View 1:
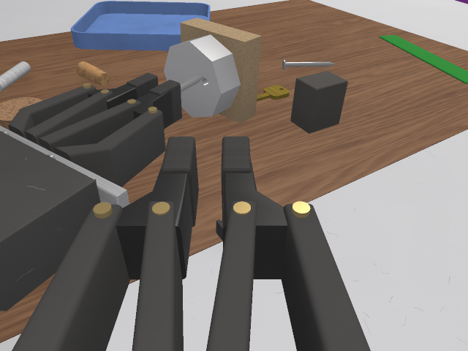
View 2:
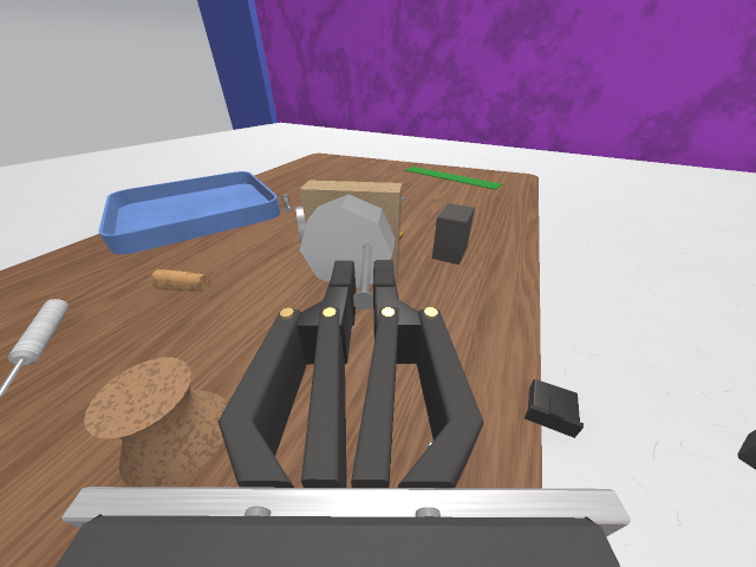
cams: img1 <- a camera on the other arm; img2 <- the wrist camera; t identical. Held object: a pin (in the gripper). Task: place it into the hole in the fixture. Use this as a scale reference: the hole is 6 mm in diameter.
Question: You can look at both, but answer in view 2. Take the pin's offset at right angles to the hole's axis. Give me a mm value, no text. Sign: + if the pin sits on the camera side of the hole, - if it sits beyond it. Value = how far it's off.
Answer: 5.6
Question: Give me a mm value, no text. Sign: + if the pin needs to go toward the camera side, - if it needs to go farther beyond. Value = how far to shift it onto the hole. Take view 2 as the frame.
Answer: -5.6
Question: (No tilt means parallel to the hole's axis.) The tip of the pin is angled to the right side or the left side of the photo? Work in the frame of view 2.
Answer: It is angled to the left side.
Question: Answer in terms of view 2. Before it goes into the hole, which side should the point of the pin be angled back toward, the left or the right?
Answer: It should be angled back toward the right.
